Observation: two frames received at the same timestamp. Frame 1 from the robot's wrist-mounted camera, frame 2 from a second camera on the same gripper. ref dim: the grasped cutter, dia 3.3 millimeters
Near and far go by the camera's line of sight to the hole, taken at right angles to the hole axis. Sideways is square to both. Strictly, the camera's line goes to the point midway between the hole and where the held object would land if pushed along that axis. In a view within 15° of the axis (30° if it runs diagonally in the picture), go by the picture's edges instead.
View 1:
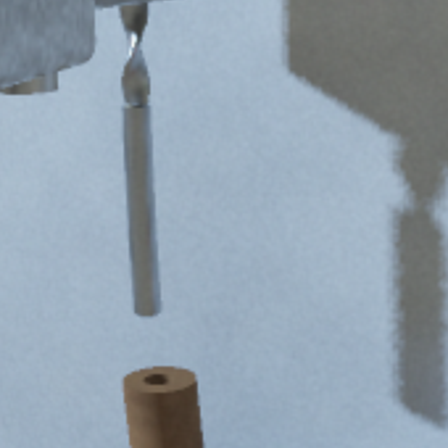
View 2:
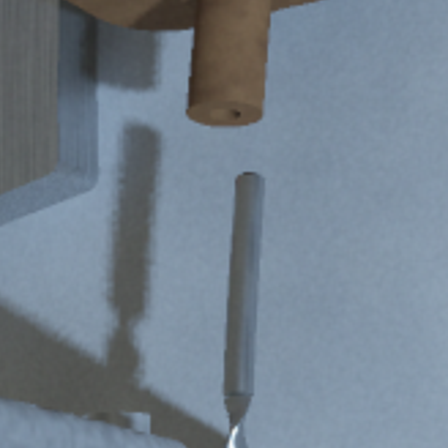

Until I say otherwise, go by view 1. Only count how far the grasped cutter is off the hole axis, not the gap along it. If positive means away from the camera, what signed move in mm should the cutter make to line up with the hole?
-3.5 mm

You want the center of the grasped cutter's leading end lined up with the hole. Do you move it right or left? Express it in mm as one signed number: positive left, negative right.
-0.5

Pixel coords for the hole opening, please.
(159, 379)

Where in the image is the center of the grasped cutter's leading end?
(148, 314)

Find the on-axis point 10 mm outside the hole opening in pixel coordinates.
(150, 295)

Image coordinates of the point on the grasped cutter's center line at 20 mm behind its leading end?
(137, 143)

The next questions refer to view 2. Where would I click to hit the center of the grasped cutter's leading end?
(250, 175)

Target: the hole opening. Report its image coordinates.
(224, 114)

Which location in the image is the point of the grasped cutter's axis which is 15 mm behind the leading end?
(242, 309)

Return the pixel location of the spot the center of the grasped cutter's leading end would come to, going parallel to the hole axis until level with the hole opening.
(254, 118)

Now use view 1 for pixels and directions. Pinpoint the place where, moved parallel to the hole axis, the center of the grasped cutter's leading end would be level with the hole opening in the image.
(153, 369)

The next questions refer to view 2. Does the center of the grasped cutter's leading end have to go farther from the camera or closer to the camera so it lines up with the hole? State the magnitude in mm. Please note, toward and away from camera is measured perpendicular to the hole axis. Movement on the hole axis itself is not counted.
0.9 mm closer
